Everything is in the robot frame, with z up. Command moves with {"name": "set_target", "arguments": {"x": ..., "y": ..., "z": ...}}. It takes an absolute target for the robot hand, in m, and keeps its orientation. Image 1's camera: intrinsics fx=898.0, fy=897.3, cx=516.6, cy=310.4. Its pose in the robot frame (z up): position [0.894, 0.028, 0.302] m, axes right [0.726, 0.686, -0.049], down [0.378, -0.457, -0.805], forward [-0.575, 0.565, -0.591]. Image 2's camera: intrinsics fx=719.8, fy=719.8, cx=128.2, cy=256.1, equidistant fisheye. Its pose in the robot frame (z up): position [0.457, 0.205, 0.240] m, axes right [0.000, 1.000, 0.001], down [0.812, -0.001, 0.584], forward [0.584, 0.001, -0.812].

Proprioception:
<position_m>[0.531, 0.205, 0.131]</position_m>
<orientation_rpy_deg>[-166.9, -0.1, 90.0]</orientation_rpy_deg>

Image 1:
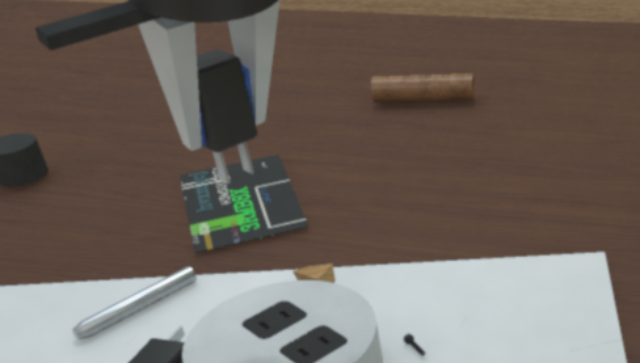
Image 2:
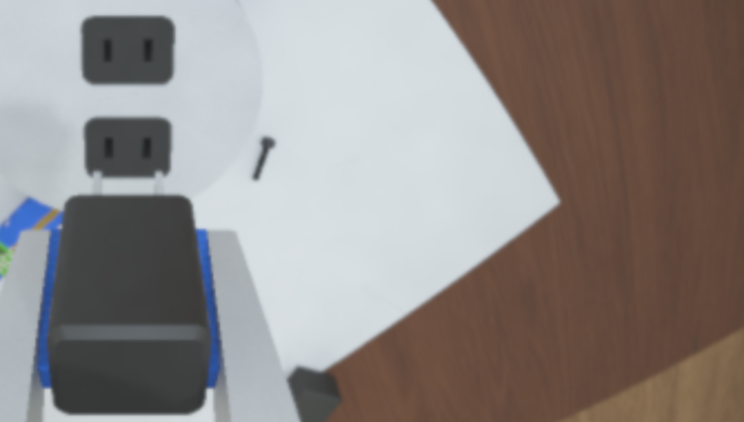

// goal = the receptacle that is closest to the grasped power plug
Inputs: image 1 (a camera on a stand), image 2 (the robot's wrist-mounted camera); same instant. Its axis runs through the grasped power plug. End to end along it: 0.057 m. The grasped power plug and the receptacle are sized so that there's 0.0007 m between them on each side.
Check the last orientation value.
[-166.9, -0.1, 90.0]
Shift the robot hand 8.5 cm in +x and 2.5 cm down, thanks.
{"name": "set_target", "arguments": {"x": 0.616, "y": 0.205, "z": 0.106}}
